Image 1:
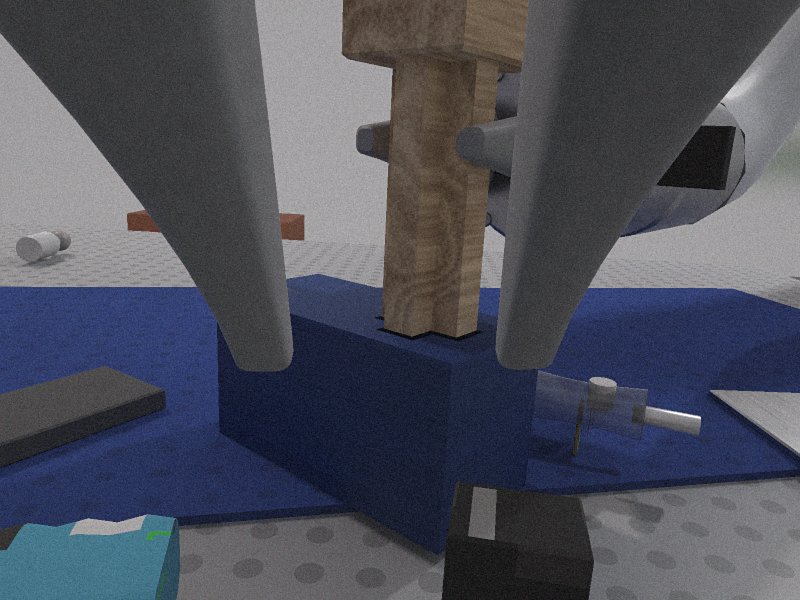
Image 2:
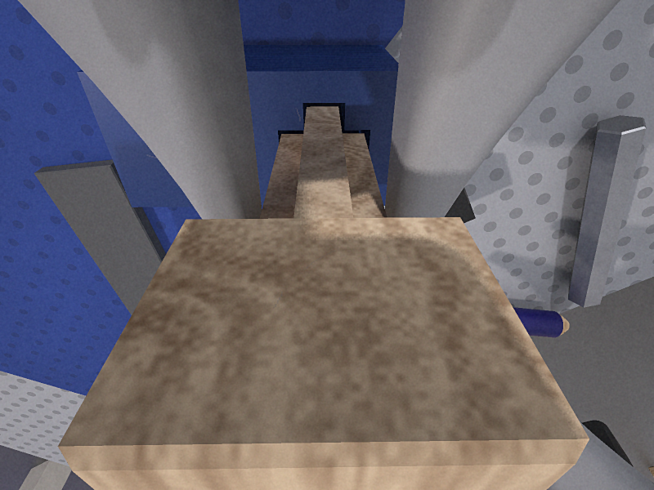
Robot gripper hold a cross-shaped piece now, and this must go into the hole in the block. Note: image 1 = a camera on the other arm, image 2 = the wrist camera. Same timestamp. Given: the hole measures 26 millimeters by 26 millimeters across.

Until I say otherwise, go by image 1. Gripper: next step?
It's lined up and straight, so push it straight in.
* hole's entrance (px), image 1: (427, 324)
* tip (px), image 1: (427, 323)
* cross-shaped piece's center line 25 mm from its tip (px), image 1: (434, 222)
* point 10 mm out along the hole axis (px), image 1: (430, 285)
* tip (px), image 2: (322, 148)
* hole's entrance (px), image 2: (324, 149)
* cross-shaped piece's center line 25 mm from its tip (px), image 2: (323, 190)
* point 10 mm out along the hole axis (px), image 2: (324, 164)
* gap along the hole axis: 0.2 mm
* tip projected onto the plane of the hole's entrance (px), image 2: (322, 148)
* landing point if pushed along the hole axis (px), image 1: (427, 324)
